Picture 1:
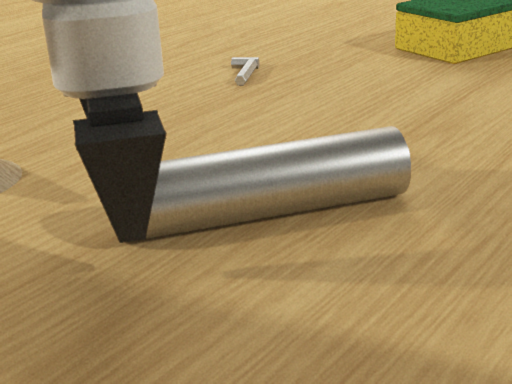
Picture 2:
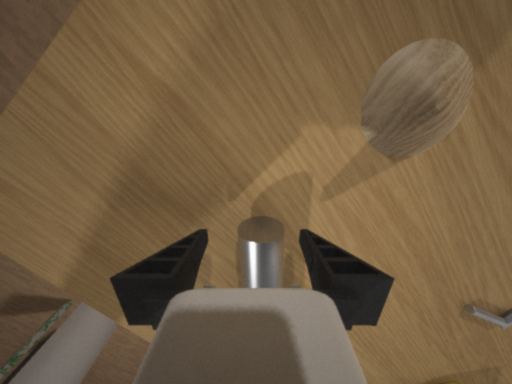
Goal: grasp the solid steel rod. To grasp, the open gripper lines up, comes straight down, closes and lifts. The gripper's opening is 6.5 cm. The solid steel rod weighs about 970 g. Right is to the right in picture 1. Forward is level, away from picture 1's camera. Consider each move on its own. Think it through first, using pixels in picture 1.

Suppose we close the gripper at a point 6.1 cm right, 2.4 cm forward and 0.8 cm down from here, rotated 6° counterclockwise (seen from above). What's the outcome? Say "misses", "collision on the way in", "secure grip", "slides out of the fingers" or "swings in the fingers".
Open fingertips: [239, 166] and [286, 219]
Their height above the table: 1.2 cm
Way in: clear.
The fingers overlap it by 2.2 cm from their tips.
Width at the pads: 3.4 cm
Once gripped, the pads press on it head-on.
Weight: about 970 g
Center of mass: [262, 182], 0.1 cm horizontally from the middle of where it's gripped
The pads can hold that.
Answer: secure grip

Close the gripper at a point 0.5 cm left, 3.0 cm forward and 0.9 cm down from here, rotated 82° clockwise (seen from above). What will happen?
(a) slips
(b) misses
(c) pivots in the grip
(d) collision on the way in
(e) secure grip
Open fingertips: [59, 206] and [190, 179]
Their height above the table: 1.2 cm
Way in: clear.
Between the pads: nothing. They close 0.2 cm to the side of it.
Answer: b
